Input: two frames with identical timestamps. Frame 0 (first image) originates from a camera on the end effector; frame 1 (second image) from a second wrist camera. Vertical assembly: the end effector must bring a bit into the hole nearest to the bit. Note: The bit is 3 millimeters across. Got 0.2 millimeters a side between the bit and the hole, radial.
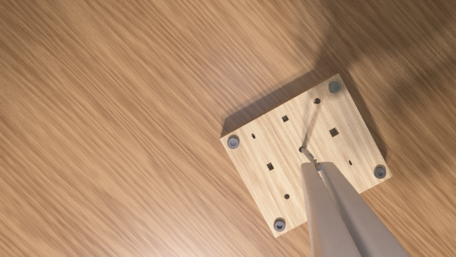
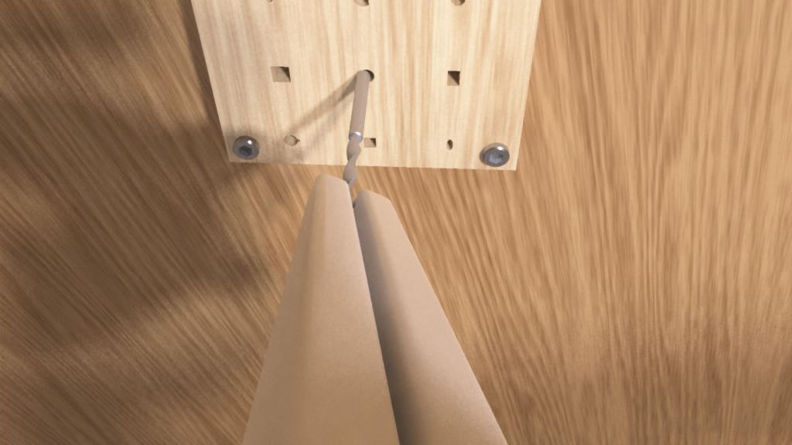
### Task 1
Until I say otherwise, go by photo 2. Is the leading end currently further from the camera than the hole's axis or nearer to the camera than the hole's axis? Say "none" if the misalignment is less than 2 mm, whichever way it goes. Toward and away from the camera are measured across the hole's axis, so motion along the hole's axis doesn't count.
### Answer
none
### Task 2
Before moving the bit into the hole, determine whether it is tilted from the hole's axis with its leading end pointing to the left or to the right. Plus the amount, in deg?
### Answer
left, 1°
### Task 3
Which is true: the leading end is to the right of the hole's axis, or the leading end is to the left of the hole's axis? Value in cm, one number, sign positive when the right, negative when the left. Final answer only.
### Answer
-0.07
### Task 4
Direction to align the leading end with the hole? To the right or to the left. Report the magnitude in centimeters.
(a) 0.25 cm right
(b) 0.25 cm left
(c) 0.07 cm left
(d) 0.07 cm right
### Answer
d
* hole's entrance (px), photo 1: (302, 149)
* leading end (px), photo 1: (303, 149)
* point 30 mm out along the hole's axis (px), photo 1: (312, 159)
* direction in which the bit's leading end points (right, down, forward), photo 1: [0.04, -0.11, 0.99]
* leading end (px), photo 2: (363, 75)
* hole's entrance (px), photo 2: (366, 76)
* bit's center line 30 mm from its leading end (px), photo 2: (352, 162)
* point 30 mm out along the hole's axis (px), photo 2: (353, 162)
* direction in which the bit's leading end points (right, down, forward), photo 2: [0.04, -0.72, 0.69]
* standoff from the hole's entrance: 0.02 cm
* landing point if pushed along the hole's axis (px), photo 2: (363, 74)
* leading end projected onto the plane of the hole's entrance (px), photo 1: (303, 149)
